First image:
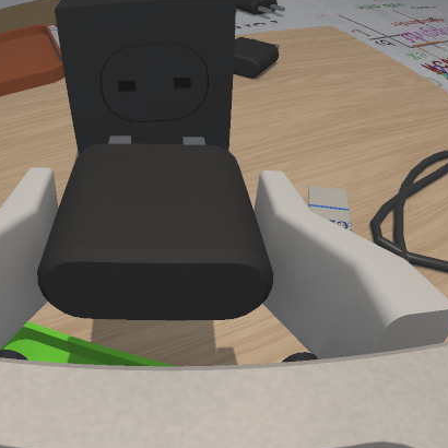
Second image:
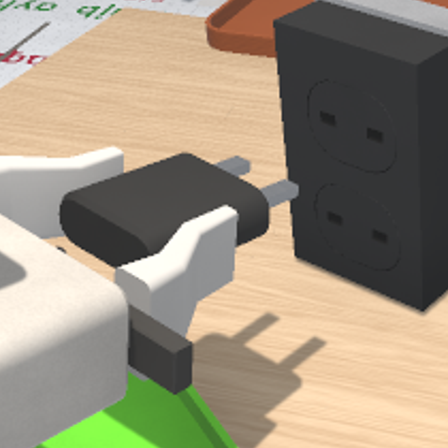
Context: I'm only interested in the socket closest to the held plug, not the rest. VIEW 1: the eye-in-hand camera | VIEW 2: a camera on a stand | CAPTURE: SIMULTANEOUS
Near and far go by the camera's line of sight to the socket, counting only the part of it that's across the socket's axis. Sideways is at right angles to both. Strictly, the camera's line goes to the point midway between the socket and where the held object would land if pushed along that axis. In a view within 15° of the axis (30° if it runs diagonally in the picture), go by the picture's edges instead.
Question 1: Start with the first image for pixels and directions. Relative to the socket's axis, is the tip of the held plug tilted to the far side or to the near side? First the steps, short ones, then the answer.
Tip at (157, 141)
50 mm back along its center line: (155, 246)
If it were straight, that would be at (163, 270)
The difference has a component of 22.7 px to the near side
At about 3.12 px/mm, that's 22.7 / 3.12 = 7.3 mm
Its back end leans asin(7.3 / 50) = 8° that way, so its tip points to the far side
Answer: Far side

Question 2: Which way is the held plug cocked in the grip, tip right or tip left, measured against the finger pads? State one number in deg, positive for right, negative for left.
0

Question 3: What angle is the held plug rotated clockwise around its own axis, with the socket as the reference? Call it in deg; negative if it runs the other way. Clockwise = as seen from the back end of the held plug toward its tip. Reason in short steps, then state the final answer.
Across its tip, its midline runs from (110, 141) to (203, 142)
Matched to the socket, that would run from (110, 143) to (203, 140)
So it's rolled about 4° clockwise
Answer: 4

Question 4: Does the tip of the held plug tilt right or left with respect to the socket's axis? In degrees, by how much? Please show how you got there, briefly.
Tip at (157, 141)
50 mm back along its center line: (155, 246)
If it were straight, that would be at (163, 270)
The difference has a component of 6.3 px left
At about 4.77 px/mm, that's 6.3 / 4.77 = 1.3 mm
Its back end leans asin(1.3 / 50) = 1° that way, so its tip points right
Answer: 1° right

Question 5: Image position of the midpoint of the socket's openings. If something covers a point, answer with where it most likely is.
(154, 84)

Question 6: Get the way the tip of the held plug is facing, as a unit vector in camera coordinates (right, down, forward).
[-0.02, -0.53, 0.85]

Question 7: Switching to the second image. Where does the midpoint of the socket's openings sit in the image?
(351, 127)

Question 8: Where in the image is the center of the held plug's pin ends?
(268, 175)

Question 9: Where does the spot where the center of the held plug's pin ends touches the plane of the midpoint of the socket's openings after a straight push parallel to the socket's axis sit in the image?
(350, 125)

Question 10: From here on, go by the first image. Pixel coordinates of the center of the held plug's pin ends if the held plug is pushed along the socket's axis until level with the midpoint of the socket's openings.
(154, 82)
